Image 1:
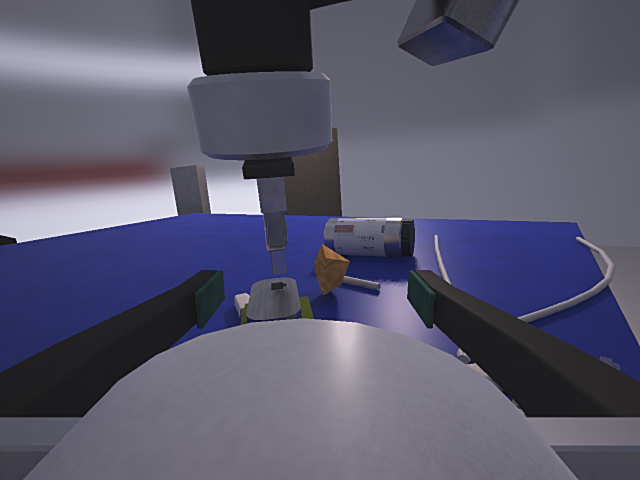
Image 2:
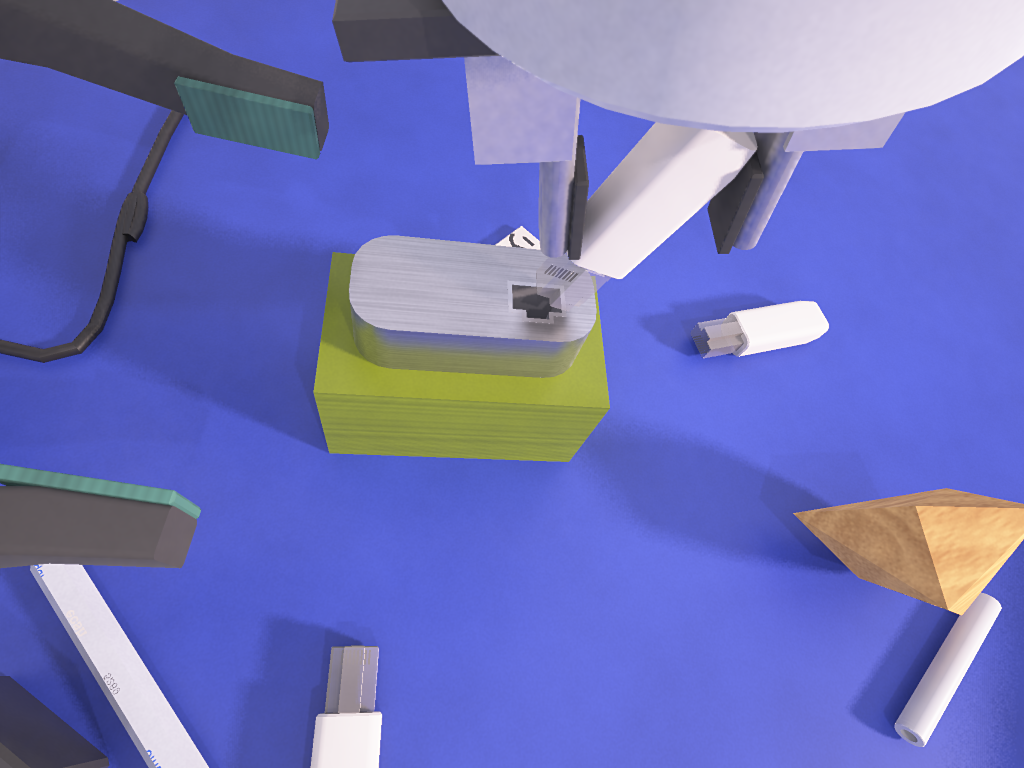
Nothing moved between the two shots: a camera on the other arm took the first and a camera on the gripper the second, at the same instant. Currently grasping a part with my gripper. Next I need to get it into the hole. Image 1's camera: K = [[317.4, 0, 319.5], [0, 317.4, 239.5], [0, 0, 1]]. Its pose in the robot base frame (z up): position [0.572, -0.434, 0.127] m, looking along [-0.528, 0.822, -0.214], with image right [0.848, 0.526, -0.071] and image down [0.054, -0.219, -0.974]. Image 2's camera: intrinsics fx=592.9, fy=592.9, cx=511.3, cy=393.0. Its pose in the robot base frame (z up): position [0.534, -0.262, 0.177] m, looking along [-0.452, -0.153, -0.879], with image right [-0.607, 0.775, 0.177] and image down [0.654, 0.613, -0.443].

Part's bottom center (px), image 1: (278, 274)
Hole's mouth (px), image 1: (276, 286)
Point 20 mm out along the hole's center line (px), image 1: (273, 254)
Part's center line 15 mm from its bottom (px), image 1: (276, 250)
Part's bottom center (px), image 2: (557, 289)
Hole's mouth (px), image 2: (536, 298)
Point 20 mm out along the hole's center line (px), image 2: (556, 244)
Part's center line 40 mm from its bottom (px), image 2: (672, 173)
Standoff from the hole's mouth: 6.1 mm
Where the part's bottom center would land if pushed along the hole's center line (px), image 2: (550, 304)
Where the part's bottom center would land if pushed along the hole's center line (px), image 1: (279, 283)
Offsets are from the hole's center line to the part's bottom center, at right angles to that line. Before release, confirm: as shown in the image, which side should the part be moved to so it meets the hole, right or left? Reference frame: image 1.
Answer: Left
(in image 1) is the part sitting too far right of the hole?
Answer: yes
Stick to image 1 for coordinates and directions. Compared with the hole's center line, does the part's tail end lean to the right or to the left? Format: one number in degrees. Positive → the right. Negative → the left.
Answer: 0.8
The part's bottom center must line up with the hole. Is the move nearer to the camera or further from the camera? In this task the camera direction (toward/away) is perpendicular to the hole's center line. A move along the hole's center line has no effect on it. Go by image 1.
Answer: Nearer
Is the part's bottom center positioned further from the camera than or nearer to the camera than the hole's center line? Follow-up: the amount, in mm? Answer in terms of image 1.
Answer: Further, 3.5 mm
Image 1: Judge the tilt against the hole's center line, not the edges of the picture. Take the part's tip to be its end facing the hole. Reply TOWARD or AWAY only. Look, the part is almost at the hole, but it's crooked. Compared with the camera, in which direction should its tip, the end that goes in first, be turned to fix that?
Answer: AWAY
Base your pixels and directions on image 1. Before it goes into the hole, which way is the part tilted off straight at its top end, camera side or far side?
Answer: Far side
